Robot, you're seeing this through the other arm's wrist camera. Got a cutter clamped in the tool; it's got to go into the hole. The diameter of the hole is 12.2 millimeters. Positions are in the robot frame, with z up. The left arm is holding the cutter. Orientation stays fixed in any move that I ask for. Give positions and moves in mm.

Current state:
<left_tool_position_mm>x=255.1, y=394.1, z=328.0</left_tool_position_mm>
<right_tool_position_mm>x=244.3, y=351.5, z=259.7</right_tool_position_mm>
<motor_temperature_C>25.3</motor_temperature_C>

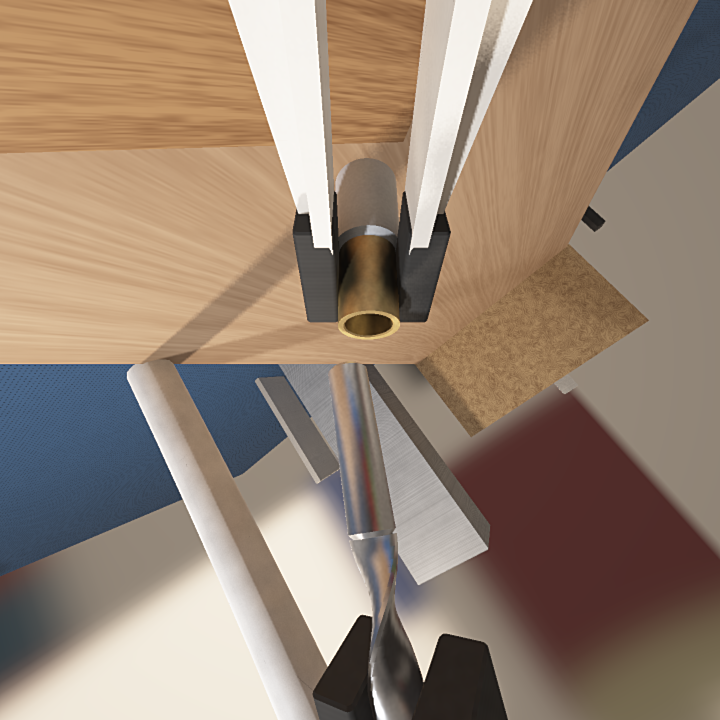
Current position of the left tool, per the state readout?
x=255.1, y=394.1, z=328.0

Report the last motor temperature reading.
25.3 C
